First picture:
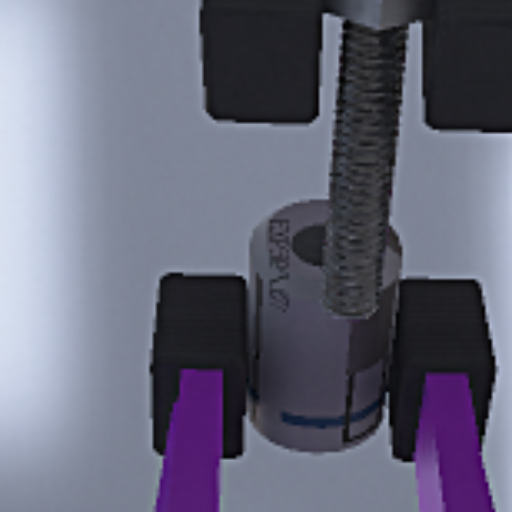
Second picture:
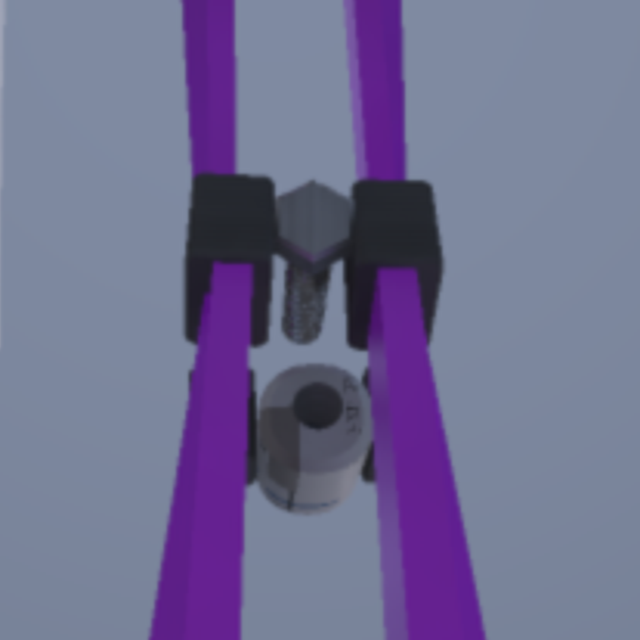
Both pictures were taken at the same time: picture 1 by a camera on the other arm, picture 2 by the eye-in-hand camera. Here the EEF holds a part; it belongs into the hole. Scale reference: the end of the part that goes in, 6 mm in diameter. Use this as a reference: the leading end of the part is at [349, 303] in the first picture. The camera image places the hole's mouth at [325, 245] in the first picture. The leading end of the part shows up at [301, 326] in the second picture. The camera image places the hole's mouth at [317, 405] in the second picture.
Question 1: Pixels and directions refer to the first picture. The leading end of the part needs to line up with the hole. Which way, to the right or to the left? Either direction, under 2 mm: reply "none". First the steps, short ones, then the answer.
Tip at [349, 303], hole at [325, 245]
Gap along the axis ≈ 2.1 mm
Pushed straight in, it lands at [348, 318]
Its miss has a component of 28.7 px to the right
Scale that way ≈ 9.73 px/mm
Offset = 28.7 / 9.73 = 2.9 mm
So: left

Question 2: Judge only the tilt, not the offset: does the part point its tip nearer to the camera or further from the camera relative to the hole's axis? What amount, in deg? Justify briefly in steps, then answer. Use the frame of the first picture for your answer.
If it were straight, the part would be seen about 48° from end-on
It's seen about 52° from end-on
Its rear end leans 52 - 48 = 4° further from the camera, so its tip points nearer to the camera
So: nearer, 4°

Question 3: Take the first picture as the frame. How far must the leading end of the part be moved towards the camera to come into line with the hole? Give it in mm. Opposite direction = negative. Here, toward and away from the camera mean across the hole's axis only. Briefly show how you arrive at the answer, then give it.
The first picture: tip at [349, 303], hole at [325, 245]
The second picture: tip at [301, 326], hole at [317, 405]
Let g be the gap along the axis, d the offset away from the first picture's camera, and s the offset to the right in the first picture
s ≈ 3.0 mm
In the first picture it looks -5.6 mm out along the axis: 0.77 g + 0.63 d - 0.01 s = -5.6
In the second picture it looks 10.9 mm out along the axis: 0.34 g - 0.93 d - 0.12 s = 10.9
Solving: g = 2.1 mm, d = -11.4 mm
So: -11.4
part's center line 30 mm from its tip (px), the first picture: [374, 32]
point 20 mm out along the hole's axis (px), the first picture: [335, 87]
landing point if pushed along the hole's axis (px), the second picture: [301, 332]
